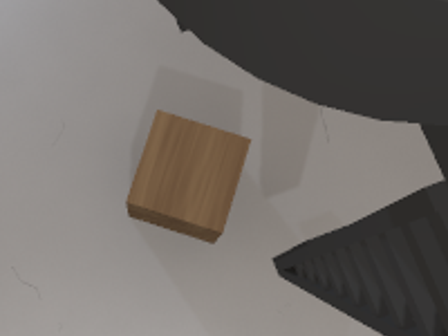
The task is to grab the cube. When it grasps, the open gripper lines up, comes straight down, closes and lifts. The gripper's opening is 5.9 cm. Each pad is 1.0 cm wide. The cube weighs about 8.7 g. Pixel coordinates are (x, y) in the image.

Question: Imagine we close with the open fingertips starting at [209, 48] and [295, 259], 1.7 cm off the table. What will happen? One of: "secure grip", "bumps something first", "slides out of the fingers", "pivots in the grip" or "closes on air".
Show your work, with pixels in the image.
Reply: Way in: clear.
The fingers overlap it by 0.7 cm from their tips.
They meet a corner or a slope.
That's too steep for friction to hold.
Answer: slides out of the fingers
